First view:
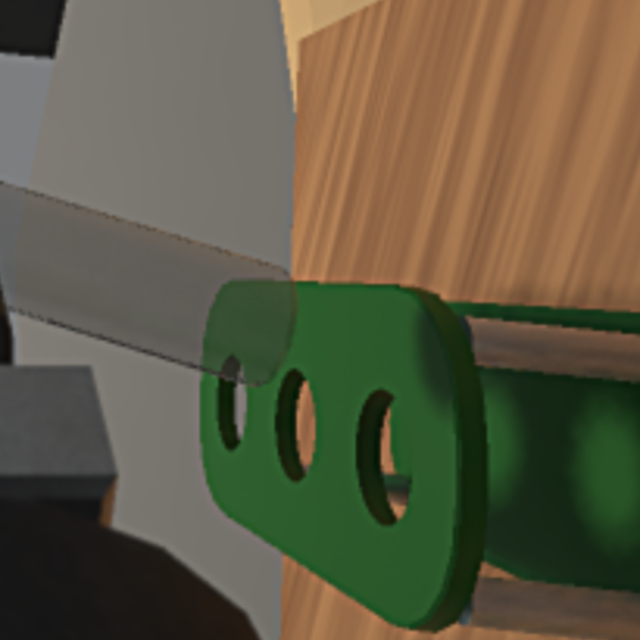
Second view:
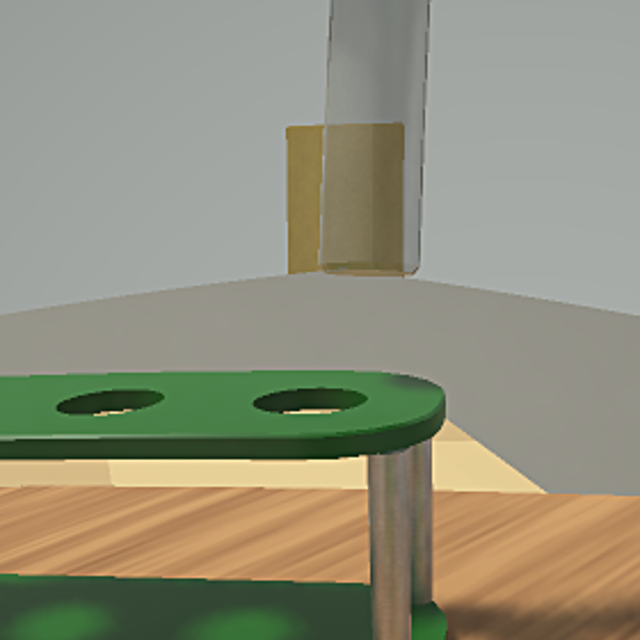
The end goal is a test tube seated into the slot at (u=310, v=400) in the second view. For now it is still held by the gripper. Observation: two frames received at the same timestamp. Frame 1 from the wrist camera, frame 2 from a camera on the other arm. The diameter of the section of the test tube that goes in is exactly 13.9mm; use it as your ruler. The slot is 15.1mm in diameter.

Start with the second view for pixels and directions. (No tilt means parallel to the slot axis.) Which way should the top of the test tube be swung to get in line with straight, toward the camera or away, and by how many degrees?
Toward the camera, 11°

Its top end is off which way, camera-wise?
Away from the camera.

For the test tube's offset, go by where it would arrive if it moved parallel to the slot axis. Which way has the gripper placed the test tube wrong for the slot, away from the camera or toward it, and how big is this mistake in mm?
Away from the camera, 11.9 mm.

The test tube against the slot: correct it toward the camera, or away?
toward the camera

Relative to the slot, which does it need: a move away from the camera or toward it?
toward

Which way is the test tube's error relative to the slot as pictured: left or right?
Right

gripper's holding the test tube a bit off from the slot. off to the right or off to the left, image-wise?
to the right

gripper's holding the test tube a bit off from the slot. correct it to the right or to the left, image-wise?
to the left

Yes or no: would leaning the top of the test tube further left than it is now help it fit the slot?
yes
